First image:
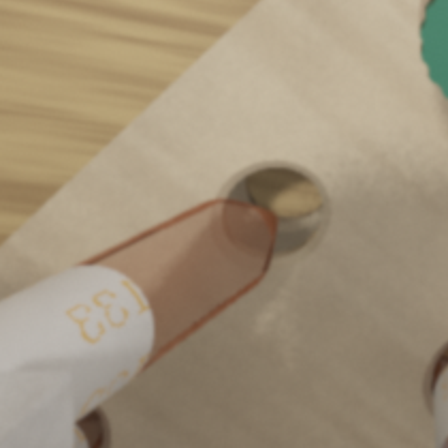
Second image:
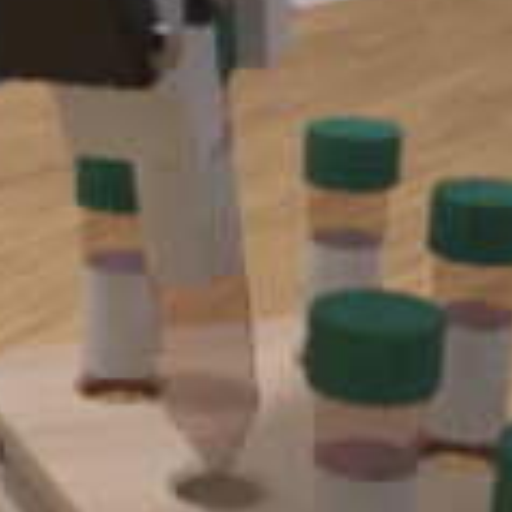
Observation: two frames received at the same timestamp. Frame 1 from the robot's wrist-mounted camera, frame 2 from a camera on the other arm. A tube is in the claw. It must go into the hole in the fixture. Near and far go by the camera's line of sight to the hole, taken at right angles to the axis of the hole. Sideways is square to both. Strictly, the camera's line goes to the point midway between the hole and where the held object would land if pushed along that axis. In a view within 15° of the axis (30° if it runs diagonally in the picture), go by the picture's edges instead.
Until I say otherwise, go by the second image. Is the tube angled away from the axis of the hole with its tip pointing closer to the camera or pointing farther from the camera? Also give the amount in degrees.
Farther, 16 deg

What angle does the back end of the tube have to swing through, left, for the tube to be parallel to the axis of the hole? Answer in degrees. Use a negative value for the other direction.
-7

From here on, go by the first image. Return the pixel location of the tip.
(267, 221)

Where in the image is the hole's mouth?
(271, 215)

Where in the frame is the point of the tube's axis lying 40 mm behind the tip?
(67, 343)

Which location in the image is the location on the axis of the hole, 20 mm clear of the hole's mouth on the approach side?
(246, 263)

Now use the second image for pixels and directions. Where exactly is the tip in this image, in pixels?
(220, 465)

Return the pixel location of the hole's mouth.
(220, 484)

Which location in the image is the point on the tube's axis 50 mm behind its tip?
(186, 177)

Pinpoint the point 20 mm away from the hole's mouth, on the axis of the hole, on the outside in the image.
(226, 360)

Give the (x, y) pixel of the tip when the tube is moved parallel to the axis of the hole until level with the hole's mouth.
(219, 485)

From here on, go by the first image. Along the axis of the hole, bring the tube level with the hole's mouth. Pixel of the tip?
(270, 214)
